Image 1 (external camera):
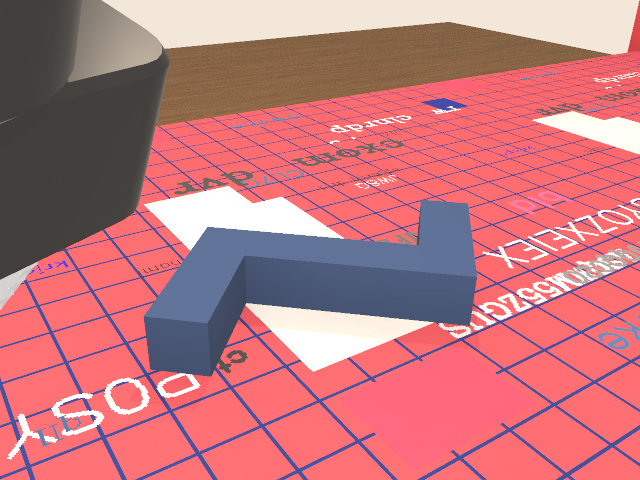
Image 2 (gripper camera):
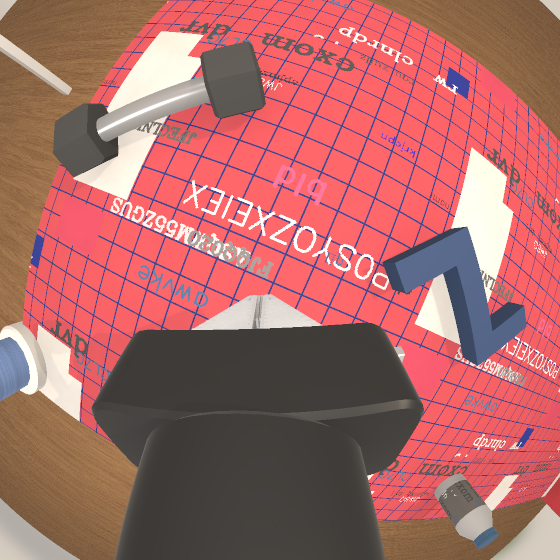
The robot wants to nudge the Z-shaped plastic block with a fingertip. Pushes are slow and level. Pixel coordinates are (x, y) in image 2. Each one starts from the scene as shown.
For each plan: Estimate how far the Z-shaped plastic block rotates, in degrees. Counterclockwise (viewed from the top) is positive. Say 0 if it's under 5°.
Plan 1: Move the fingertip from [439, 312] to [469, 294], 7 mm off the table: 0
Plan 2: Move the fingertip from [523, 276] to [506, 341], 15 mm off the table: -28
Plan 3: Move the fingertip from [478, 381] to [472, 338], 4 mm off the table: 0
